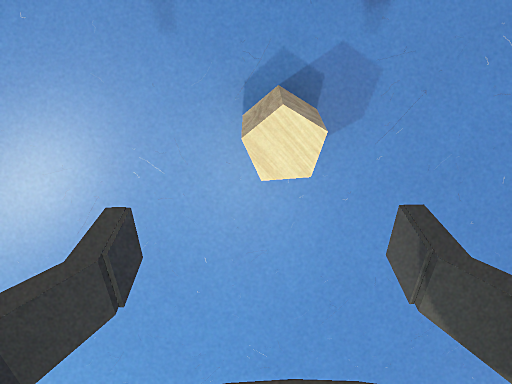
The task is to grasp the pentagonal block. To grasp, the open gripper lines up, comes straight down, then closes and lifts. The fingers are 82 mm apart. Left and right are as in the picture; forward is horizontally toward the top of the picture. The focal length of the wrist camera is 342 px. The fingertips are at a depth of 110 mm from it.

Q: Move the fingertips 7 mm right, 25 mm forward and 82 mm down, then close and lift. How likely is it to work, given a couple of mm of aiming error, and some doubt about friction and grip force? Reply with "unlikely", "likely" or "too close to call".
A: unlikely

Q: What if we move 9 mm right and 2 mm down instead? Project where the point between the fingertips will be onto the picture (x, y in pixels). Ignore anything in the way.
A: [291, 227]

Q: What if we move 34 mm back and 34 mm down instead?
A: [261, 243]
